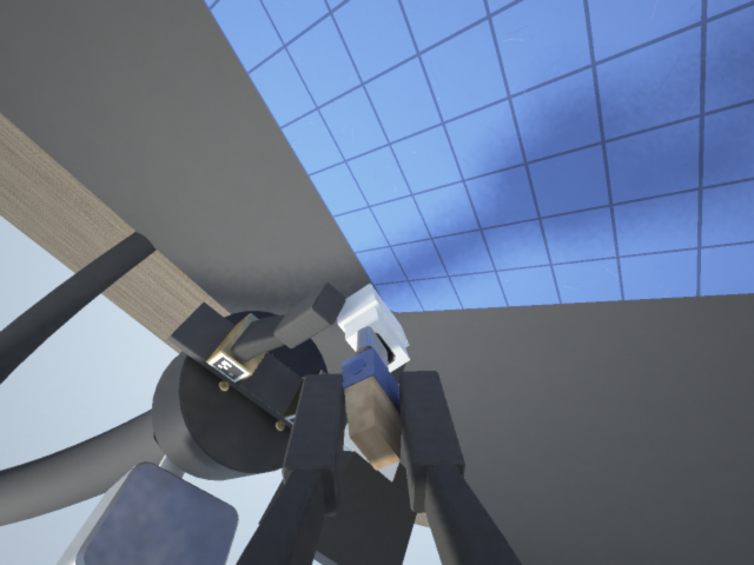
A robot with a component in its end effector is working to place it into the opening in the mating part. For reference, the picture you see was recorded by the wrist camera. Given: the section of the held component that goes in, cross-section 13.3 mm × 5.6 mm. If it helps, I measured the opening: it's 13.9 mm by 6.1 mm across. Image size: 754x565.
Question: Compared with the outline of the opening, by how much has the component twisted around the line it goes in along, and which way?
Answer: Clockwise, 4°.
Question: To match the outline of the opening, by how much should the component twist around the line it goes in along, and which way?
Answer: Anticlockwise, 4°.
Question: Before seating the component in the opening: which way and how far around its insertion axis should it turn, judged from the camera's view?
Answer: counterclockwise 4°
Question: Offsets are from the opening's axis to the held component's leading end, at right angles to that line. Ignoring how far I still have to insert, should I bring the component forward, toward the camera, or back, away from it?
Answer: I should bring it back.
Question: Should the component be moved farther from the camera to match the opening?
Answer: Yes
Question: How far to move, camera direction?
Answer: 4.2 mm away from the camera.
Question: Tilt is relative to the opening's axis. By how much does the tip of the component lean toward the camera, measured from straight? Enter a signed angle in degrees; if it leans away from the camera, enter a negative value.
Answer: -2°
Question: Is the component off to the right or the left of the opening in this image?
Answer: The left
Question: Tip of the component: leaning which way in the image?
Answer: Right
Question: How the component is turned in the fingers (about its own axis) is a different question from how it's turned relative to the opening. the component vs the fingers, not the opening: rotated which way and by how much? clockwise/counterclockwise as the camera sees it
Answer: counterclockwise, 28°
